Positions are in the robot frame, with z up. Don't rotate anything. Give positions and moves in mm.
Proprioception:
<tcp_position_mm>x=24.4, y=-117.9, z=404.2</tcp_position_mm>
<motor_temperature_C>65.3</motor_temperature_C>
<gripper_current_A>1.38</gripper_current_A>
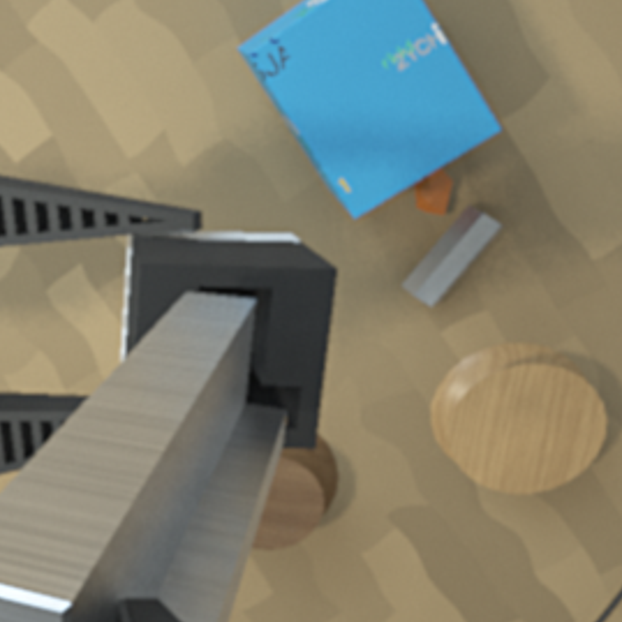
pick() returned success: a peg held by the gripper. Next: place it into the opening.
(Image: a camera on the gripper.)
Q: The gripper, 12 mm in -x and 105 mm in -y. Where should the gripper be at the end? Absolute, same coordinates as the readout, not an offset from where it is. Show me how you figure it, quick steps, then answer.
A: Now at x=24.4, y=-117.9, z=404.2
Move by x=-12.0, y=-105.0, z=0.0
x: 24.4 - 12.0 = 12.4
y: -117.9 - 105.0 = -222.9
z: 404.2 + 0.0 = 404.2
=> x=12.4, y=-222.9, z=404.2
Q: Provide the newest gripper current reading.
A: 1.38 A
